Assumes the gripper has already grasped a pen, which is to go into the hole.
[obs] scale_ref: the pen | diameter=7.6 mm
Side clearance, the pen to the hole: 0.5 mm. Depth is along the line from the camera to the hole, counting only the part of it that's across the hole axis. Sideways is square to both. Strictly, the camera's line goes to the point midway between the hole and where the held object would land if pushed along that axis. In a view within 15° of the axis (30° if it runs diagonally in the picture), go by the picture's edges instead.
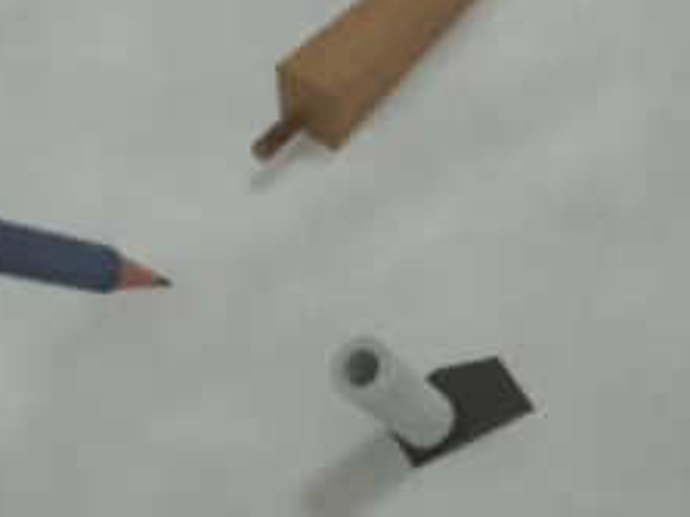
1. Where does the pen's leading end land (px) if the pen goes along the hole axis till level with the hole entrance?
(326, 390)
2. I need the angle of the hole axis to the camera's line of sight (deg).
30°
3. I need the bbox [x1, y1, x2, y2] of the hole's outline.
[342, 348, 379, 387]
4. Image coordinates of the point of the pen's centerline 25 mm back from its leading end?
(41, 256)
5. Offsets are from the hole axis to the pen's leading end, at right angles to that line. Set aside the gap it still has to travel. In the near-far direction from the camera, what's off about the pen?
It's too far from the camera.
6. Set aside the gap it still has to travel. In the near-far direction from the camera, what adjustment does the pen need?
Move it nearer the camera.
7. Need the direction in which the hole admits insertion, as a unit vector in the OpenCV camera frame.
[0.36, 0.20, 0.91]
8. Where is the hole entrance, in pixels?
(360, 368)
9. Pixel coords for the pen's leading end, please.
(170, 283)
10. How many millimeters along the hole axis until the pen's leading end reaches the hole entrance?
60.7 mm
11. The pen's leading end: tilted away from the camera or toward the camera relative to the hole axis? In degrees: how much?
toward, 5°
